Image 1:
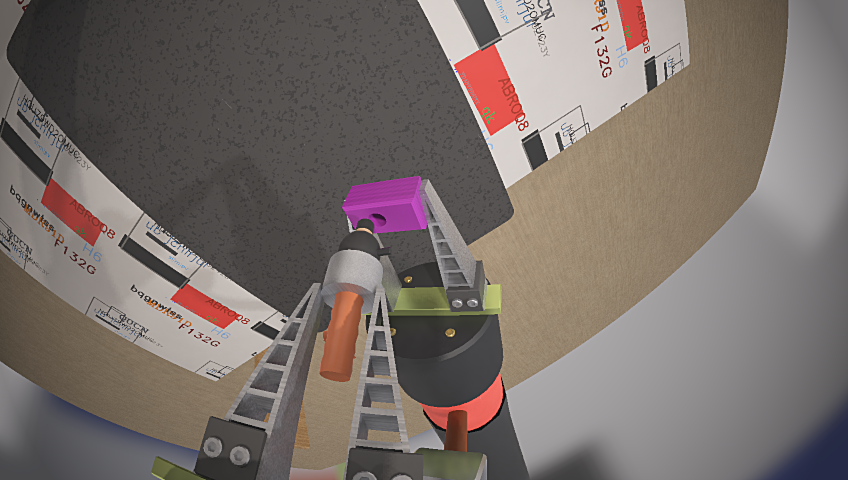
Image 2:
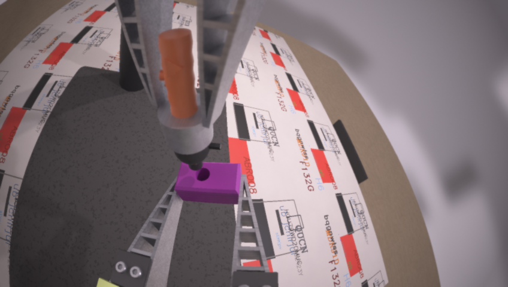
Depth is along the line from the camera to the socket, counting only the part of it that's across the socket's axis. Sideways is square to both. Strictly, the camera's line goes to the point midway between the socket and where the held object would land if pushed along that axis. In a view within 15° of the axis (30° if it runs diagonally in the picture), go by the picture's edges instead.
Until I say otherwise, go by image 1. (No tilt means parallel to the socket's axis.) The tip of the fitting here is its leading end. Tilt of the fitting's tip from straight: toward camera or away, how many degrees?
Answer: Away, 4.1°
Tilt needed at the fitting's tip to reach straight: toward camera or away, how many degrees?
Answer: Toward, 4.1°
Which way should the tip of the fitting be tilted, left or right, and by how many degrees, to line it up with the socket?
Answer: Right, 5.3 degrees
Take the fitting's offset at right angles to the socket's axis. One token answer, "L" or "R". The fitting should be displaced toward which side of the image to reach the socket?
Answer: R
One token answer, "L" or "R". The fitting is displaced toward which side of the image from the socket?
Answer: L
